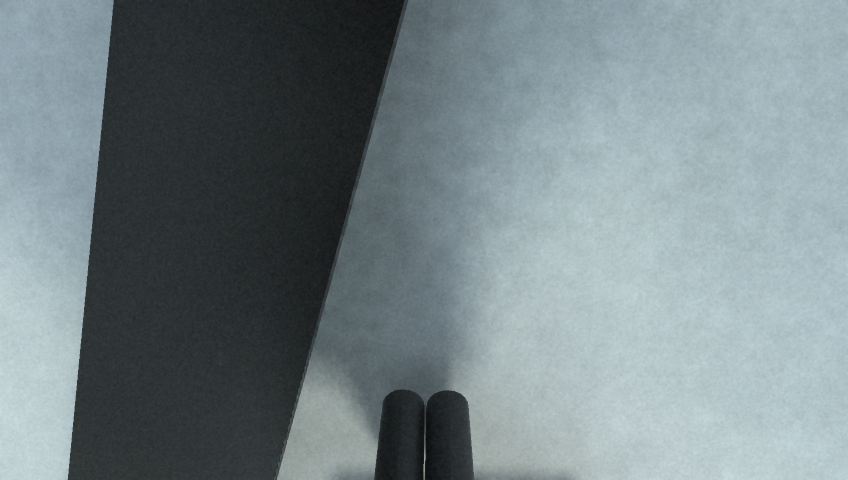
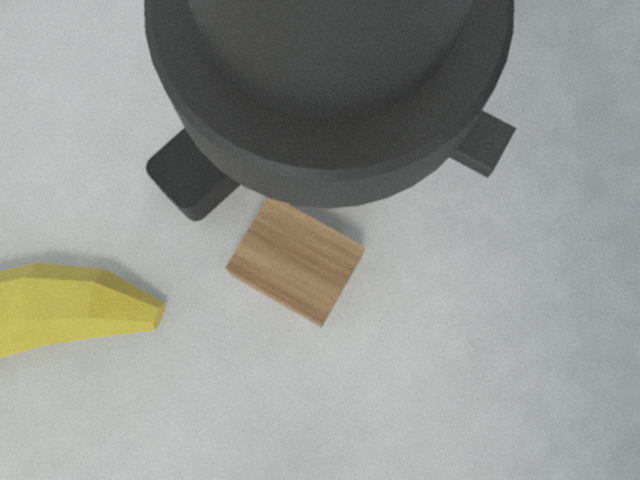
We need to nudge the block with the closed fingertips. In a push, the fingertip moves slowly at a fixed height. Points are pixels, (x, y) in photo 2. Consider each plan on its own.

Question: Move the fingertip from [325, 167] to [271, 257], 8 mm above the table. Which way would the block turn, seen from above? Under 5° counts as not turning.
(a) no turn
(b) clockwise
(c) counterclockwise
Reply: c

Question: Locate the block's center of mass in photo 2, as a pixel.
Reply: [296, 262]

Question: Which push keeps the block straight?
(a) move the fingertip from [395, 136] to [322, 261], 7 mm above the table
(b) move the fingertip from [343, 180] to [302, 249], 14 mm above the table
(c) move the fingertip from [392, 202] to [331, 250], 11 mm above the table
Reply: (b)

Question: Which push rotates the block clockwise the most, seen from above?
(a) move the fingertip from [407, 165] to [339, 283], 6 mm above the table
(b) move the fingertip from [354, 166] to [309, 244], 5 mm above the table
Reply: (a)
